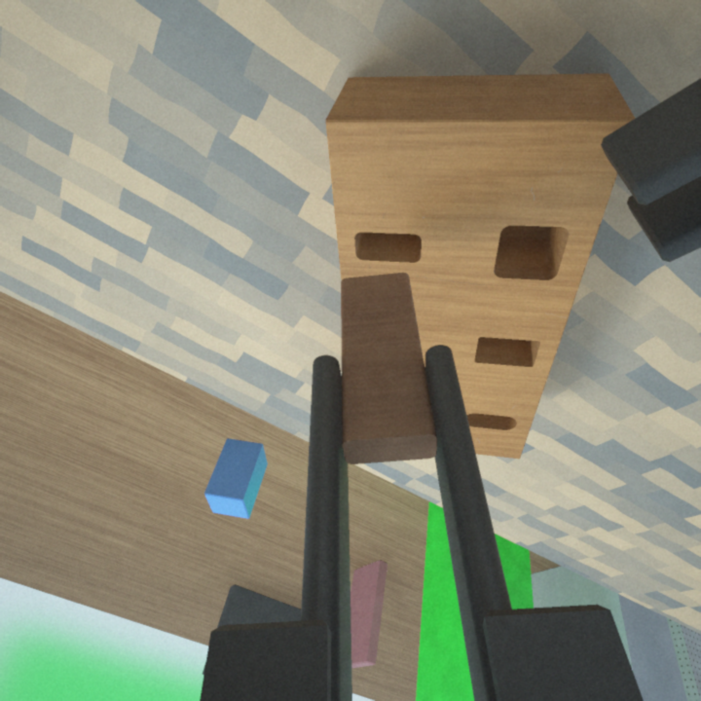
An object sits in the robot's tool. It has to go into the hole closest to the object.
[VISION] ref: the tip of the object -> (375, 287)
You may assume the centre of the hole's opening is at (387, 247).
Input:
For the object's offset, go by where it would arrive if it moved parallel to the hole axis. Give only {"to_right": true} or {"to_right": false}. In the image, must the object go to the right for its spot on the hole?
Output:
{"to_right": true}
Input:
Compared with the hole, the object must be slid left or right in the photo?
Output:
Right
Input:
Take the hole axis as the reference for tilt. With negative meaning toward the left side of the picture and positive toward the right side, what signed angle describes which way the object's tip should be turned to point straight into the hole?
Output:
+11°
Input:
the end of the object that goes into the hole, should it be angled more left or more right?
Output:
right
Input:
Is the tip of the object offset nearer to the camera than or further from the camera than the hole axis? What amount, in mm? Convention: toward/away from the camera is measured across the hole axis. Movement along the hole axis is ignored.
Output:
further, 1 mm
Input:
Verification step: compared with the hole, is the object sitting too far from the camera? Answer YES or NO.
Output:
YES
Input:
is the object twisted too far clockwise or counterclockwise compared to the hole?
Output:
counterclockwise
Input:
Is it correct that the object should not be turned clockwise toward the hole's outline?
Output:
No
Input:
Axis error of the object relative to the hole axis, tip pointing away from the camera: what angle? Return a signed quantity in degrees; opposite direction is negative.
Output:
+2
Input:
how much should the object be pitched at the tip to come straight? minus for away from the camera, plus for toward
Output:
+2°
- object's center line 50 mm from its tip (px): (389, 444)
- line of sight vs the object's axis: 38°
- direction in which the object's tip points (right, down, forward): [-0.02, -0.71, 0.70]
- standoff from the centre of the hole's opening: 18 mm
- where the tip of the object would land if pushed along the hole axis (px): (383, 249)
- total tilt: 11°
